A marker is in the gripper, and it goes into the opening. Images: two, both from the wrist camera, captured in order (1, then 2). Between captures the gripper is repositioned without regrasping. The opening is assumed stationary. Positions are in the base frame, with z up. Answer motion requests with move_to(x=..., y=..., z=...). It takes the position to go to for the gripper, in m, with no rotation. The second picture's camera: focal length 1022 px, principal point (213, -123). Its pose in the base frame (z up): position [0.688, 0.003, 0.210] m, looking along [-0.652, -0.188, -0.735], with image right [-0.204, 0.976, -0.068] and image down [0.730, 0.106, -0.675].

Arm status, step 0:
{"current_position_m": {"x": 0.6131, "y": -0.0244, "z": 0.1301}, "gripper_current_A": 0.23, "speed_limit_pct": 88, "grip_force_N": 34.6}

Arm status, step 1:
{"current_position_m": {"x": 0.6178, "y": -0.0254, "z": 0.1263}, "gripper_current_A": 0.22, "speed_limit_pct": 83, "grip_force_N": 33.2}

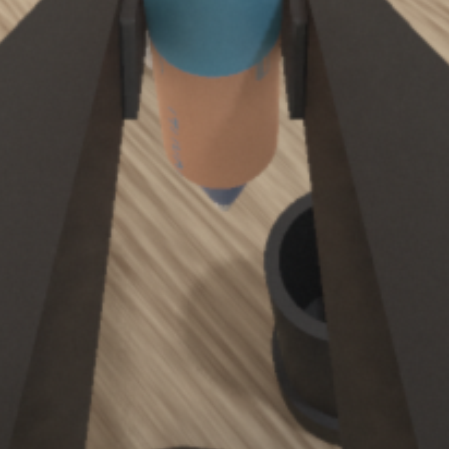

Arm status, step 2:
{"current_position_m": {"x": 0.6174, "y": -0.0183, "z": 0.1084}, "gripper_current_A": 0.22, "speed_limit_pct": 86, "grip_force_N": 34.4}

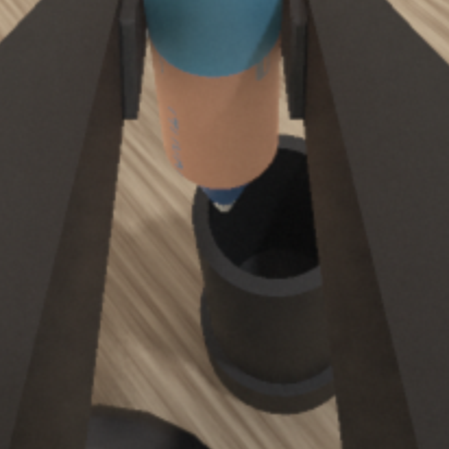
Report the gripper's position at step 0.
{"x": 0.6131, "y": -0.0244, "z": 0.1301}
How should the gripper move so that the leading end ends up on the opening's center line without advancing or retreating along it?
move_to(x=0.6159, y=-0.0103, z=0.1084)
